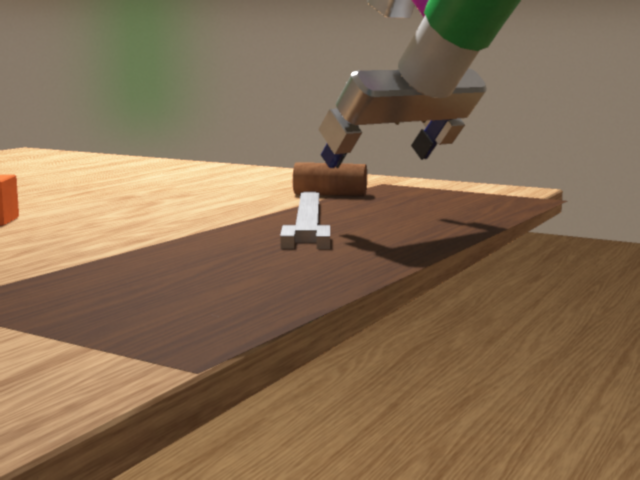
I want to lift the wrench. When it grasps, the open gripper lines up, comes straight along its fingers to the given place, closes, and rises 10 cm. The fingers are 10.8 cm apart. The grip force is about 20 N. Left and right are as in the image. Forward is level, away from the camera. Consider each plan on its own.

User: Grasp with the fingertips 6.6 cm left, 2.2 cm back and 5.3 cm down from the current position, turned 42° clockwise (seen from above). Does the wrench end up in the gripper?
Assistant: Yes

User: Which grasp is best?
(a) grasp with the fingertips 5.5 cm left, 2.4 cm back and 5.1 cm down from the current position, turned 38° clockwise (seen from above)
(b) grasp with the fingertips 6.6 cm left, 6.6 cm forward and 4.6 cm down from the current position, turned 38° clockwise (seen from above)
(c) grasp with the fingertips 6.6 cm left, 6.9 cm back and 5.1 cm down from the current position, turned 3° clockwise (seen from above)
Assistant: (a)

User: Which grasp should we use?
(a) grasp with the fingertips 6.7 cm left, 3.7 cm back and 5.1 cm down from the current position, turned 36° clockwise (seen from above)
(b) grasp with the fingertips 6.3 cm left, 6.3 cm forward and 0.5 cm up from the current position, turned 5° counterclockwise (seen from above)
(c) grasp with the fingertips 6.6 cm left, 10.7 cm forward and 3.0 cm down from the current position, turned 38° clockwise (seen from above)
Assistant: (a)

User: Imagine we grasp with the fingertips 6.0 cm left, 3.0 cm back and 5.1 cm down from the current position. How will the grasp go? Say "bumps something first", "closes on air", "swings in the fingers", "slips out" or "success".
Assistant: slips out

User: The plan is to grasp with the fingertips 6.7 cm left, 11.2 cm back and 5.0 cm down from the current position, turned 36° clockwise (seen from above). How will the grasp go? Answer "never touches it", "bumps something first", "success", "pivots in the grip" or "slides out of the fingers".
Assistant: pivots in the grip

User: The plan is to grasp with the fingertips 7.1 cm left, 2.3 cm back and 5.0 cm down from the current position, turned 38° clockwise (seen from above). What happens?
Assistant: It's held firmly, and lifts cleanly.

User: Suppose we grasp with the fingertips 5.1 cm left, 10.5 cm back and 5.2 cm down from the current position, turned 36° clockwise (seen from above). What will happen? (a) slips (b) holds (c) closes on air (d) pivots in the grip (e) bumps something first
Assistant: d

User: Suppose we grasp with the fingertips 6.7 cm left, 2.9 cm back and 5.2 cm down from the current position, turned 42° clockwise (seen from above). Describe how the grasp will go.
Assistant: It's held firmly, and lifts cleanly.

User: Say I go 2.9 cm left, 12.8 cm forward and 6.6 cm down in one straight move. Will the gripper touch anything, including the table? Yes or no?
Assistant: Yes

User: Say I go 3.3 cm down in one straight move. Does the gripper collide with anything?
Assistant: No.
